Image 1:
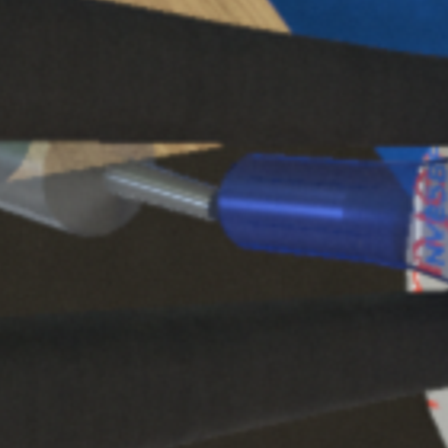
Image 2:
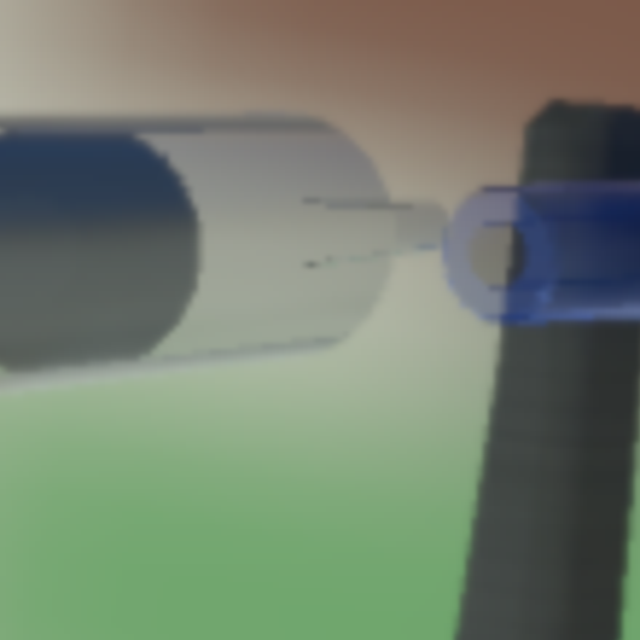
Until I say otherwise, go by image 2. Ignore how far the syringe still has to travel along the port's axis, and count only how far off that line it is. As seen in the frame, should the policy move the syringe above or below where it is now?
Below

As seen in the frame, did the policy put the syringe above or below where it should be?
Above

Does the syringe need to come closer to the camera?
Yes.

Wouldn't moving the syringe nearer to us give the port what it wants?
Yes

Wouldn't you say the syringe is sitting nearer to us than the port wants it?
No

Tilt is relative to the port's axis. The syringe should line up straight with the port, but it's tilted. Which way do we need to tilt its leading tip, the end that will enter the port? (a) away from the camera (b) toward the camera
b
